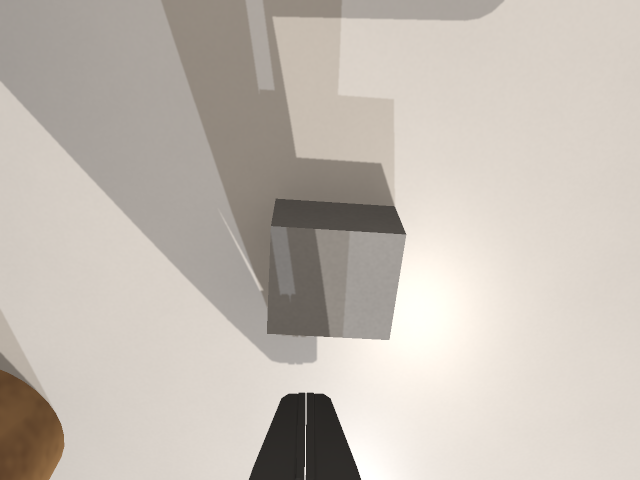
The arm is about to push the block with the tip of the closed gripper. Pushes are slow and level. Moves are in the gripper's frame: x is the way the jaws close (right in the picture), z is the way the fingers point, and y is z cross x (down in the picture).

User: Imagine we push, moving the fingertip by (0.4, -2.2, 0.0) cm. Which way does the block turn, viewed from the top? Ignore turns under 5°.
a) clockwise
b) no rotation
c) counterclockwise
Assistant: b

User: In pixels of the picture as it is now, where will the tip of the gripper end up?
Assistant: (328, 311)

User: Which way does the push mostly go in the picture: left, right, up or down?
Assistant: up

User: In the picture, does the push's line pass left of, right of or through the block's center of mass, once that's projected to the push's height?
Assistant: Through it

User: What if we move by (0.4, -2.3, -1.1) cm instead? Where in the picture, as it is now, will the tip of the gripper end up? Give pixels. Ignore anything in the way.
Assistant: (331, 345)
